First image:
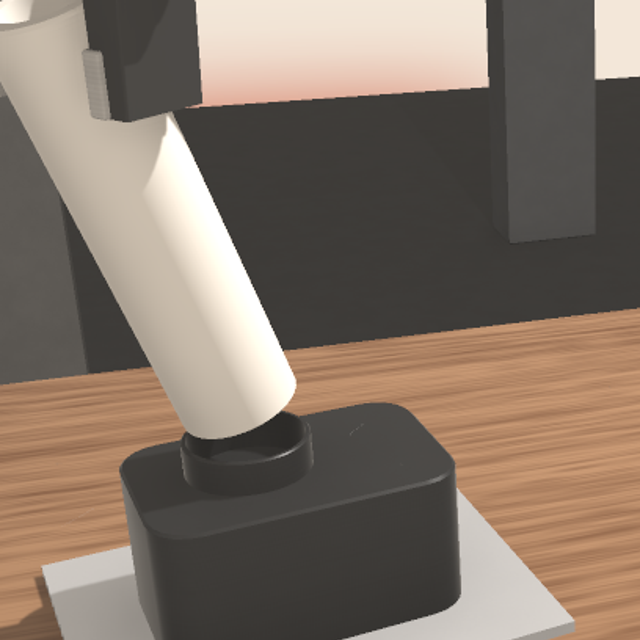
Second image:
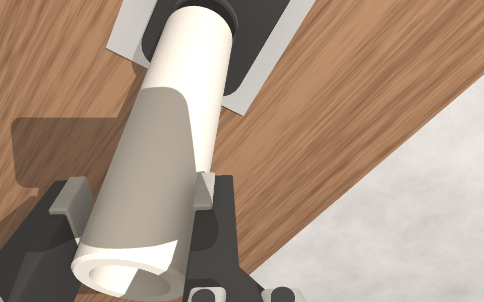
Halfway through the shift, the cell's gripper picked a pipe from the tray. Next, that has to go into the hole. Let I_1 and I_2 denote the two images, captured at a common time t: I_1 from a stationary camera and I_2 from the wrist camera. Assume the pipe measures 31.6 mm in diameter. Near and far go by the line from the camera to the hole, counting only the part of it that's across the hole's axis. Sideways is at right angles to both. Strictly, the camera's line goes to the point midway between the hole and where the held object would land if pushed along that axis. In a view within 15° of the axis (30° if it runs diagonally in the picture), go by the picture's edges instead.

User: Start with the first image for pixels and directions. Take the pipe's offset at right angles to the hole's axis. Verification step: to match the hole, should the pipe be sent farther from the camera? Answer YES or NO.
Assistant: NO

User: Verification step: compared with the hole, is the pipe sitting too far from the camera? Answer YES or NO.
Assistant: YES

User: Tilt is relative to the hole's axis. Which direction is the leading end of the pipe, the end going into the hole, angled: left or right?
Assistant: right

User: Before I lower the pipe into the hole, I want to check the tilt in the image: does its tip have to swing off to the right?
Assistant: No

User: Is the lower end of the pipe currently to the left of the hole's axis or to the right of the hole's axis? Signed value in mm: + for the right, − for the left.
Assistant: -1

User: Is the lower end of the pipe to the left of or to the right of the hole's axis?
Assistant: Left

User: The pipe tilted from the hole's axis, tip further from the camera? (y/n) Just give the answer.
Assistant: Yes

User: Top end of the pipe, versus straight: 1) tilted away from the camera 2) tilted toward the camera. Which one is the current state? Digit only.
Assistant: 2
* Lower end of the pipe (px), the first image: [239, 401]
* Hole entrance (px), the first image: [245, 434]
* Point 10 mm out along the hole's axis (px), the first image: [242, 401]
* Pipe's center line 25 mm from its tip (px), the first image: [202, 326]
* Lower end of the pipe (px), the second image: [198, 37]
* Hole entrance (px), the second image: [202, 32]
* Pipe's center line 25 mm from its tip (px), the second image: [189, 71]
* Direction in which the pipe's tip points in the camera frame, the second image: [0.08, -0.76, 0.64]
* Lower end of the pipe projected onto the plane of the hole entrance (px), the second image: [200, 32]
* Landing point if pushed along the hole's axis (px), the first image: [243, 433]
